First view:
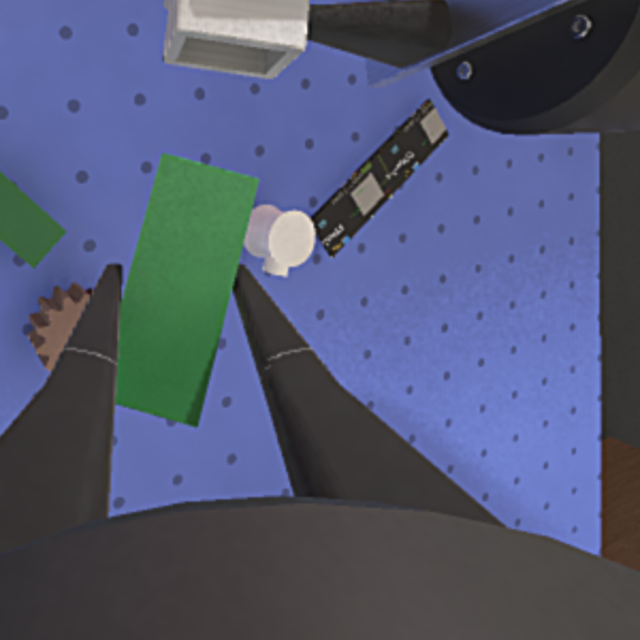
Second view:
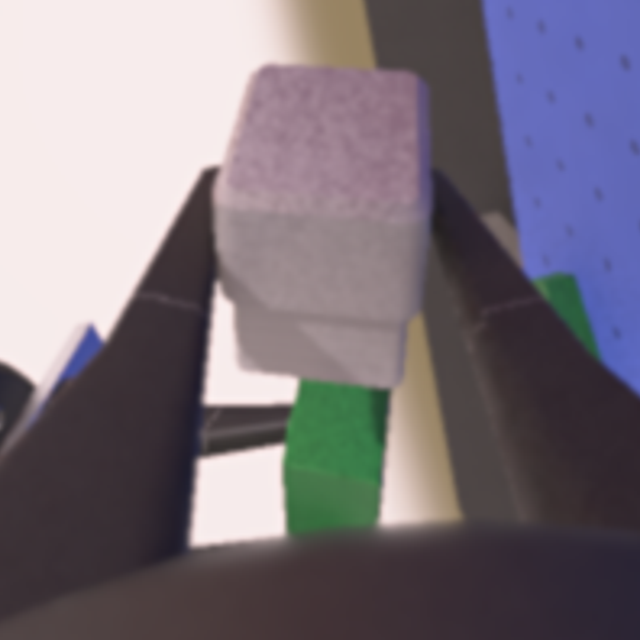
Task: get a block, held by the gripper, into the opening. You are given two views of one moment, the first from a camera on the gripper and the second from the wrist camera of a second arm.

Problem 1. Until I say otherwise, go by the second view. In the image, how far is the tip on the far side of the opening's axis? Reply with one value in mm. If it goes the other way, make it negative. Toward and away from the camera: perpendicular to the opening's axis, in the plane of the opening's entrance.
1.5
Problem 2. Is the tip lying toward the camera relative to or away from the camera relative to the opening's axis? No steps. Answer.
Away
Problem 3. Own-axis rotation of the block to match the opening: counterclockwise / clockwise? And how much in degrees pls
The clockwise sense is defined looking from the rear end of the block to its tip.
Clockwise, 4 deg
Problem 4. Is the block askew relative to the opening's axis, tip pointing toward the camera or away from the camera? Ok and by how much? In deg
Toward, 8 deg
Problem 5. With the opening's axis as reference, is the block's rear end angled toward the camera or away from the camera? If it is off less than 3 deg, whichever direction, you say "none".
Away
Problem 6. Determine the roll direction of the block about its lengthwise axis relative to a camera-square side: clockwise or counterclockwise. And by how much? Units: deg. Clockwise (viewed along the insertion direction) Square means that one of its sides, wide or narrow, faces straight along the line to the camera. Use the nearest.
Counterclockwise, 8 deg
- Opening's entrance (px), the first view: (228, 57)
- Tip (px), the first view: (206, 170)
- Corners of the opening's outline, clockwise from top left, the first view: (186, 36), (288, 52), (264, 74), (175, 61)
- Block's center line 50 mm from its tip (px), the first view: (148, 390)
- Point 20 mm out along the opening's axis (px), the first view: (219, 141)
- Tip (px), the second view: (340, 408)
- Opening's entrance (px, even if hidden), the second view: (326, 300)
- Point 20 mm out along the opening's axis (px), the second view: (324, 389)
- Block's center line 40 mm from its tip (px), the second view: (338, 515)
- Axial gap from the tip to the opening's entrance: 26.5 mm
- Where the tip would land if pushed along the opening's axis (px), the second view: (344, 294)
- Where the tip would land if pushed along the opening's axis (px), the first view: (218, 59)
